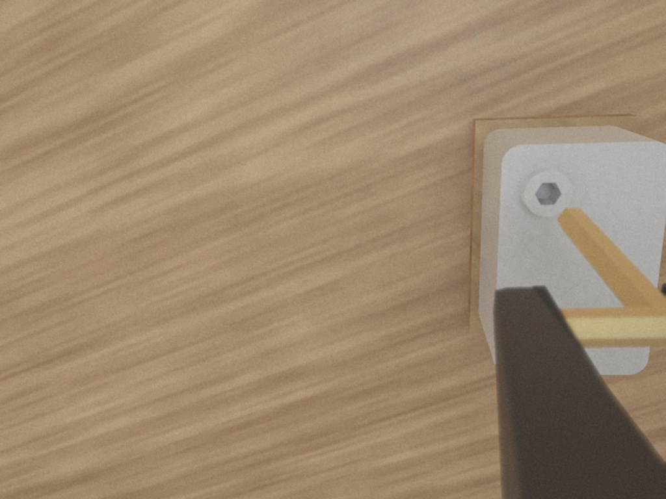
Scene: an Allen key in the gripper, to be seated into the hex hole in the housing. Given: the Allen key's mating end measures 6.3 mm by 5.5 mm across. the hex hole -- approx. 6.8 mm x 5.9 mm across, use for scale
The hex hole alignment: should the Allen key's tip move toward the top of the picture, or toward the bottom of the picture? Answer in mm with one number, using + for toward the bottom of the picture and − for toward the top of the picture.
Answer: 0
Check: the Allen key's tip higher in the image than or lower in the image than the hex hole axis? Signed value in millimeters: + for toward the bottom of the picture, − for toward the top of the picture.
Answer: 0
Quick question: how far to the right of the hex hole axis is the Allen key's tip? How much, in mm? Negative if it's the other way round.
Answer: -1
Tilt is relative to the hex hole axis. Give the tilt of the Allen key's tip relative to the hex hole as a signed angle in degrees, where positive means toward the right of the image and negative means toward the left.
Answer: -4°
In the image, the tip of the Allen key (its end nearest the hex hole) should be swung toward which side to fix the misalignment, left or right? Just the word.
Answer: right
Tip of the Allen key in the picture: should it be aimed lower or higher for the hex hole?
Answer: lower
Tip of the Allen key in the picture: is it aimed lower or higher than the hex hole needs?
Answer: higher
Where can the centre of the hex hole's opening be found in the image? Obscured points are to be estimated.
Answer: [548, 194]
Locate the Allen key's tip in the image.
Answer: [570, 218]
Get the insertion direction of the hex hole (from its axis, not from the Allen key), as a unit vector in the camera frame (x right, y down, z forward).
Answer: [0.09, -0.30, 0.95]
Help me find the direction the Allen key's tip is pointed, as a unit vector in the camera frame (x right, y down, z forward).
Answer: [0.02, -0.41, 0.91]
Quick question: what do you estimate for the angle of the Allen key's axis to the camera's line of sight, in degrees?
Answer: 29
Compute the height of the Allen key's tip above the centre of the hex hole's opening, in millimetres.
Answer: 25
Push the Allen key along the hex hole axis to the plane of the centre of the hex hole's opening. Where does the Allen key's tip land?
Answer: [545, 194]
